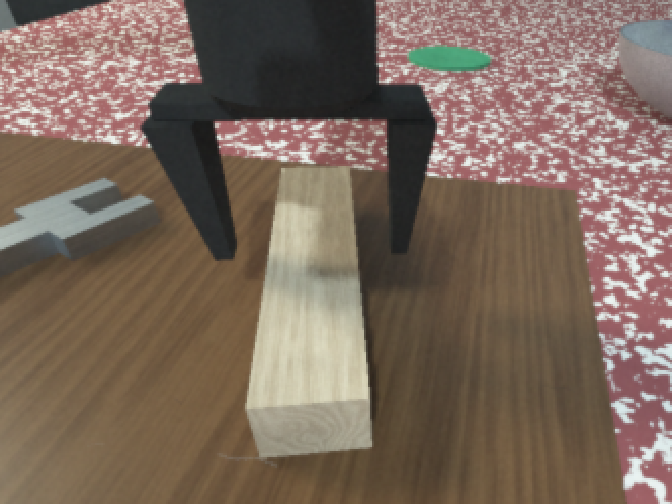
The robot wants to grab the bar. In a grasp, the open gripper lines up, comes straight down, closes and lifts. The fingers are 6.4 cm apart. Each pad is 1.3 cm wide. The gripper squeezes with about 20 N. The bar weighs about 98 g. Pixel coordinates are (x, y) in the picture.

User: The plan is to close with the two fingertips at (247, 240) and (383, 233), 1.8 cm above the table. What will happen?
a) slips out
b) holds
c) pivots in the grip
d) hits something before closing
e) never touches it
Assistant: b
